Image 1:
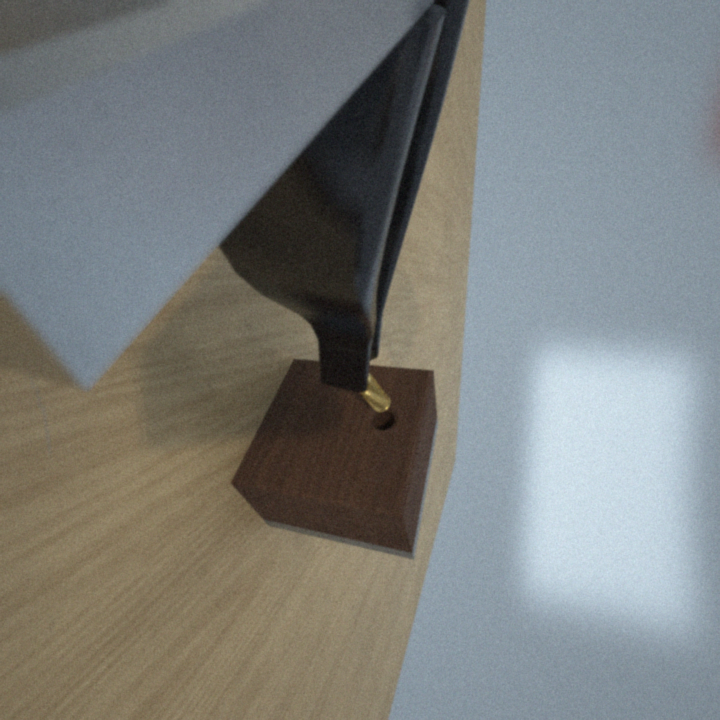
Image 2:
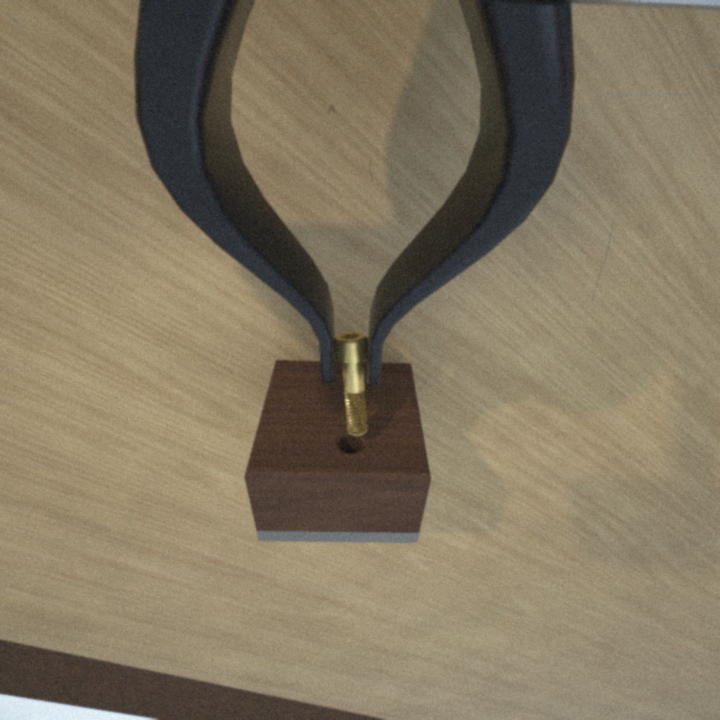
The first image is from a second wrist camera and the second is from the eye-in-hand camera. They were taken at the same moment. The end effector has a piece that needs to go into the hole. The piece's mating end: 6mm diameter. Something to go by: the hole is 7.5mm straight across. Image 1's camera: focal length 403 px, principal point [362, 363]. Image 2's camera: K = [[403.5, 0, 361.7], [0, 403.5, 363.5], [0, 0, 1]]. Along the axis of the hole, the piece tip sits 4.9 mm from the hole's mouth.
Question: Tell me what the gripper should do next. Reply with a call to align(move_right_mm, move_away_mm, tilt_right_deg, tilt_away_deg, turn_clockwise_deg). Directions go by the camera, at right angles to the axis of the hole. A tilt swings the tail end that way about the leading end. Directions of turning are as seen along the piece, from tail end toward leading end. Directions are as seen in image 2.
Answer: align(-1.8, 0.1, 6, -17, 0)
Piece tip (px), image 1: [382, 404]
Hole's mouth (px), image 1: [382, 418]
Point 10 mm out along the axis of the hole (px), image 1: [377, 398]
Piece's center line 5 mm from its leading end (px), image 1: [375, 395]
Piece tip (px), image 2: [357, 430]
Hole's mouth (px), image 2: [351, 441]
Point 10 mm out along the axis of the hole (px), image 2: [351, 418]
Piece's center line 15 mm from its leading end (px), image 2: [354, 384]
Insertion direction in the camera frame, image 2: [-0.04, 0.79, 0.61]
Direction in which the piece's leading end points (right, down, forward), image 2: [0.06, 0.94, 0.35]
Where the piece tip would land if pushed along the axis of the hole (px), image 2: [357, 442]
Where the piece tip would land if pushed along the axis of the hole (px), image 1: [384, 413]
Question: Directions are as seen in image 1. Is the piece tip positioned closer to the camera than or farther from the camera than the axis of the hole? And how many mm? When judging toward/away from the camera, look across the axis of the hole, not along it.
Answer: 1.6 mm farther
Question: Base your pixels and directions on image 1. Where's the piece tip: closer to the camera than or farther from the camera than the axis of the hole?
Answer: Farther
